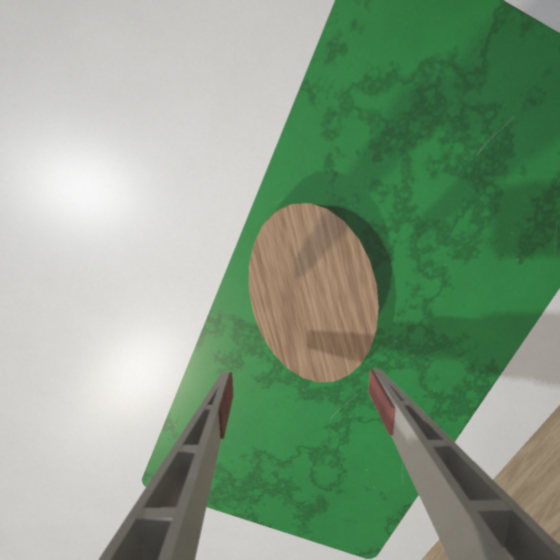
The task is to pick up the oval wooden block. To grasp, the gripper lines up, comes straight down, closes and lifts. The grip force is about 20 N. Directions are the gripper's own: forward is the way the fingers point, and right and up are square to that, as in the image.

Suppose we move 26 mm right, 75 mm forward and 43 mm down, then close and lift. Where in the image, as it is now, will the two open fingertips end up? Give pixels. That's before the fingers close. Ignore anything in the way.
(287, 376) and (371, 374)

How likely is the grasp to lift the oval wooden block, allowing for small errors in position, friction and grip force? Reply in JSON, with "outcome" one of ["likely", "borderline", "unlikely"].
{"outcome": "unlikely"}

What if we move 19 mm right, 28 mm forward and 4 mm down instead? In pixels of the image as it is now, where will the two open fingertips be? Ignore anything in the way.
(276, 358) and (388, 356)

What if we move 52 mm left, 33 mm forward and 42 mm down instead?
(155, 415) and (259, 413)
